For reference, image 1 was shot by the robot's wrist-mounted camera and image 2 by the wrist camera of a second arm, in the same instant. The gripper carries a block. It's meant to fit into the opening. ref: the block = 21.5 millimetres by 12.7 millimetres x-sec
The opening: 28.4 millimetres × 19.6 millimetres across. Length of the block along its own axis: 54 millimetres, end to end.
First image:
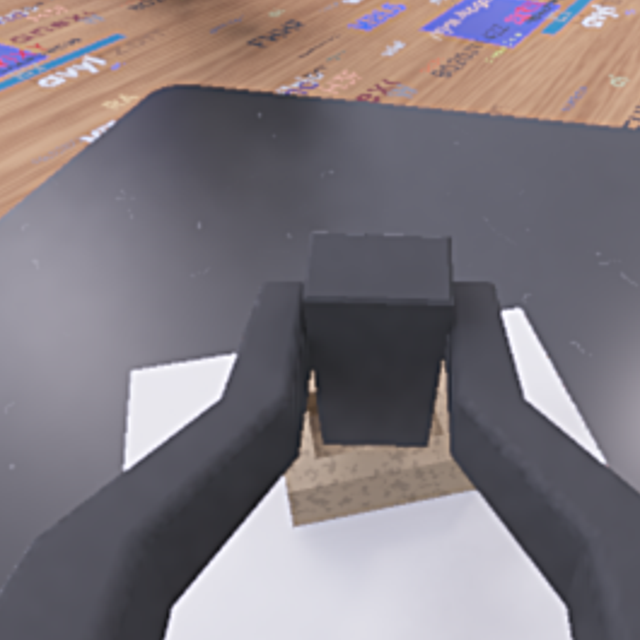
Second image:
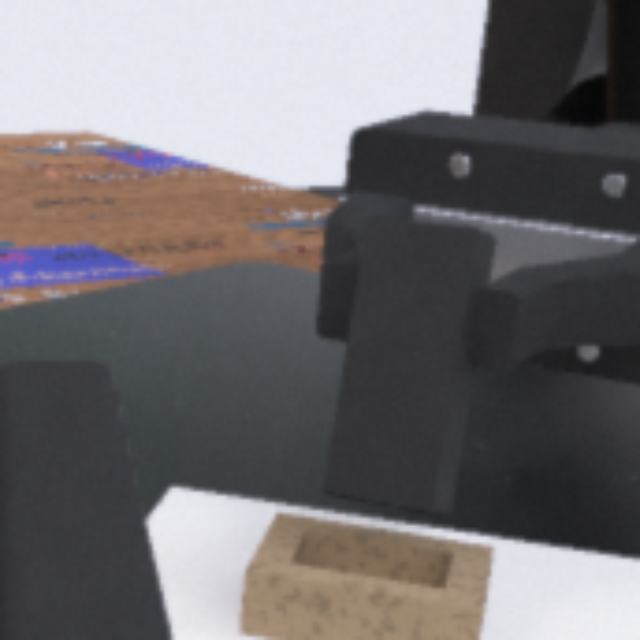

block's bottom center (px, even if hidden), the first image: [376, 419]
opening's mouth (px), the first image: [372, 412]
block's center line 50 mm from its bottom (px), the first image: [379, 282]
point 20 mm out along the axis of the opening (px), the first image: [369, 349]
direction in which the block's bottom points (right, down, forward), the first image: [-0.04, 0.56, 0.83]
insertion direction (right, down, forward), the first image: [0.00, 0.76, 0.65]
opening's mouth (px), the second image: [372, 557]
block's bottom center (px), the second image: [386, 504]
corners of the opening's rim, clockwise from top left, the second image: [306, 528], [454, 552], [445, 589], [289, 563]
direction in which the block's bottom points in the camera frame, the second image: [-0.15, 0.99, 0.04]
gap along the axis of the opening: 8 mm
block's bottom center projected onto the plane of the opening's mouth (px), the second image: [381, 543]
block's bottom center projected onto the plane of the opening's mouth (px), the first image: [377, 442]
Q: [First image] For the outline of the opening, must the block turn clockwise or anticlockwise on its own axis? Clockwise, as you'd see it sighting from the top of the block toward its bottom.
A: anticlockwise
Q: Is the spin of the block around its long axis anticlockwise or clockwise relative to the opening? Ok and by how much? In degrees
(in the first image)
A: clockwise, 13°
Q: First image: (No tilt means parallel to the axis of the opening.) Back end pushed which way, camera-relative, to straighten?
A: Away from the camera.
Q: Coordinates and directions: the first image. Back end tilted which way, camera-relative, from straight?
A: Toward the camera.
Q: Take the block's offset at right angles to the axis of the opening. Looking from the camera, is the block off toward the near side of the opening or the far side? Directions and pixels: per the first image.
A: Near side
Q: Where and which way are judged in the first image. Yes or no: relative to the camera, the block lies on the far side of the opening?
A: No
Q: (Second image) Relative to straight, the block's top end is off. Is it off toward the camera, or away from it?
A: away
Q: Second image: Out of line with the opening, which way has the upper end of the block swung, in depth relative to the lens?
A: Away from the lens
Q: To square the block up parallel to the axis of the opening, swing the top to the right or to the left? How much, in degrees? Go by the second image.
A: left, 3°
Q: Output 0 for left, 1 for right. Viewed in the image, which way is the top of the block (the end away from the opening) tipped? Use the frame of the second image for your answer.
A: 1
